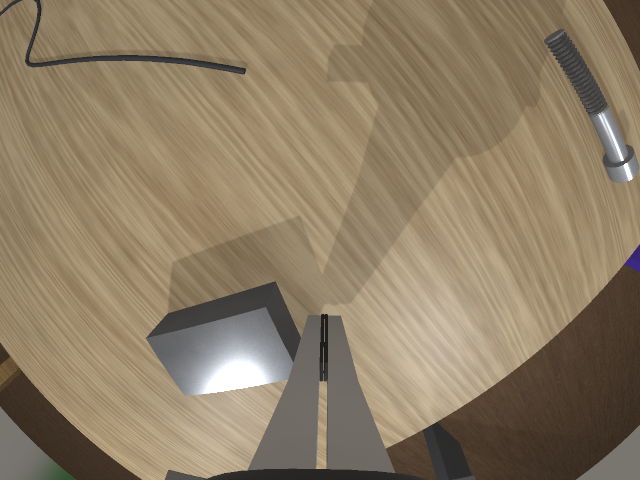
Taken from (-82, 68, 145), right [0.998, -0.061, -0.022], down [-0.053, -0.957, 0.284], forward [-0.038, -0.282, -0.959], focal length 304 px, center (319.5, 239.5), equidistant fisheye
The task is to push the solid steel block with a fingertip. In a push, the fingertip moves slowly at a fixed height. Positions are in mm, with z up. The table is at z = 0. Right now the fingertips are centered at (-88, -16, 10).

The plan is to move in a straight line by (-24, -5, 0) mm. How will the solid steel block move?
It slides along with almost no turn.

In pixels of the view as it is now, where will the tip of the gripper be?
(279, 332)

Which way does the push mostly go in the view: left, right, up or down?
left

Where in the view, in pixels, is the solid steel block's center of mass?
(225, 343)

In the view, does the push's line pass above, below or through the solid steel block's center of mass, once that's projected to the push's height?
Through it

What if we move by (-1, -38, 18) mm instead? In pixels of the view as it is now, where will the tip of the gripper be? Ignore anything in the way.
(325, 399)
